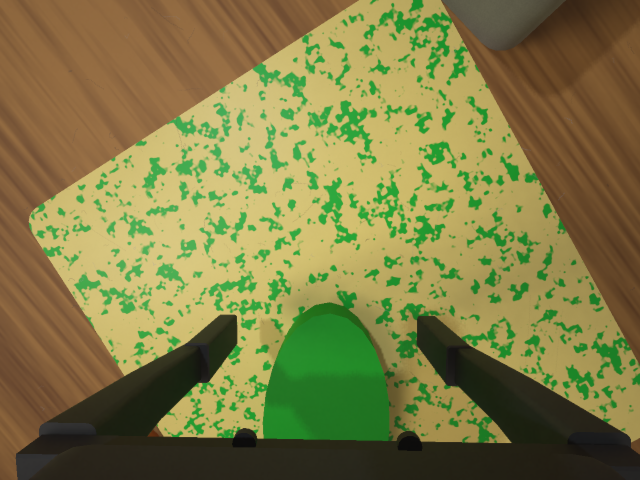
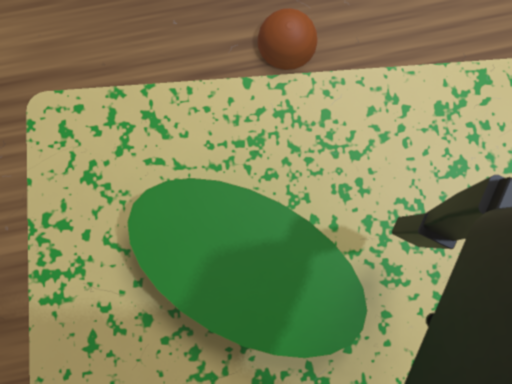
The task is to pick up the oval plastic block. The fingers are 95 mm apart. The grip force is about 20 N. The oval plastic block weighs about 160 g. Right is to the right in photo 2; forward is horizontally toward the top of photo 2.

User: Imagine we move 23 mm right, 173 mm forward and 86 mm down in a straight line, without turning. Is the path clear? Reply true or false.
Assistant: false
